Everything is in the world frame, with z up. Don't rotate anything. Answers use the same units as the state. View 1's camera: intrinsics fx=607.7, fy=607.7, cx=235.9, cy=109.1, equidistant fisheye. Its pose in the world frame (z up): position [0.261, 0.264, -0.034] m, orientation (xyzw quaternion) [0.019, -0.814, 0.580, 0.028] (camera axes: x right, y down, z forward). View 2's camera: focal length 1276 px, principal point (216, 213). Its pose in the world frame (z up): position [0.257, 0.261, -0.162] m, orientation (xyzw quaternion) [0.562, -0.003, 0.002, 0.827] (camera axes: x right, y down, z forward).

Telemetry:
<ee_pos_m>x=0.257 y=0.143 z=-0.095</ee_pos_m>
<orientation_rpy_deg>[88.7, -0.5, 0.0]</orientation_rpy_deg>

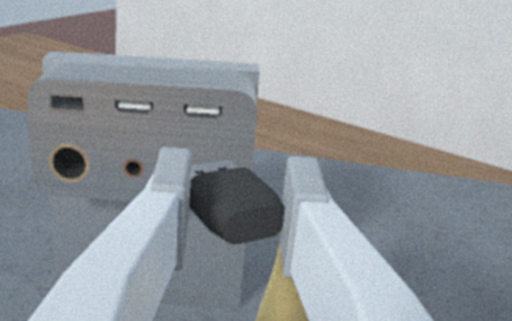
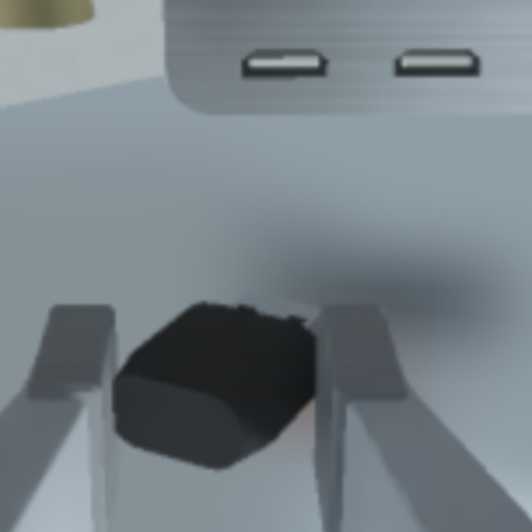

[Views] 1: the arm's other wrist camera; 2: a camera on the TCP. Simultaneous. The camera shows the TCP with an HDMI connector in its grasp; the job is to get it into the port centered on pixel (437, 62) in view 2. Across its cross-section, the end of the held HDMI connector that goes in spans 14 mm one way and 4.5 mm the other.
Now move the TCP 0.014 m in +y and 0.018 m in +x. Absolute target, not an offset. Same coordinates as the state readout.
x=0.275 y=0.157 z=-0.095
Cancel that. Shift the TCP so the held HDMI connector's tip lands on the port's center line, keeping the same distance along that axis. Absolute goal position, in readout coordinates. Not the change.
x=0.285 y=0.143 z=-0.105
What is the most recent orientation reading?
[88.7, -0.5, 0.0]
